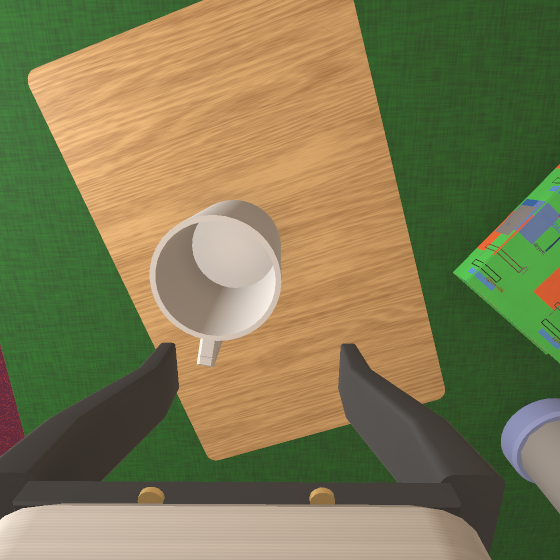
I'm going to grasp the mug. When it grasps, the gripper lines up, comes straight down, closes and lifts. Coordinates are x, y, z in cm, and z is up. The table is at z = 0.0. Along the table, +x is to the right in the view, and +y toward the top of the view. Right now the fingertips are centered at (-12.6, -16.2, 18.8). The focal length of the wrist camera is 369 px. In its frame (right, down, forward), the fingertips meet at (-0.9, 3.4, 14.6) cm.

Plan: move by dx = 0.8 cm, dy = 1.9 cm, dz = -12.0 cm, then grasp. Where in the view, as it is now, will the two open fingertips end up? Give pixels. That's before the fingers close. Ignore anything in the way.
(232, 253) and (325, 253)

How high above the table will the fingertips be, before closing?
6.8 cm

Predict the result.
It's held firmly, and lifts cleanly.

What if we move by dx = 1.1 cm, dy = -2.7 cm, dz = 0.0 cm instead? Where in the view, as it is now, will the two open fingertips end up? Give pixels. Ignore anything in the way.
(210, 425) and (363, 426)

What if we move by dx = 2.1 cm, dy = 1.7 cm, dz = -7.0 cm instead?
(245, 276) and (359, 276)

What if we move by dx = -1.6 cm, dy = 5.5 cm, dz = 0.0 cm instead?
(118, 227) and (300, 228)

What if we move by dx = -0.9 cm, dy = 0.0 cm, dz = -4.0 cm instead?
(181, 325) and (310, 326)

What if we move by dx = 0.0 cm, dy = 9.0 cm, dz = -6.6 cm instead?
(198, 137) and (327, 137)

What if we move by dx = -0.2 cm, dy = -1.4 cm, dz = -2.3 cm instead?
(188, 367) and (326, 368)

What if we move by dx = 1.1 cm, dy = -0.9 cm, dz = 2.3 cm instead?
(194, 425) and (380, 426)

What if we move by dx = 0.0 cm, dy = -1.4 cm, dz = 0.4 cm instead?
(177, 404) and (339, 405)
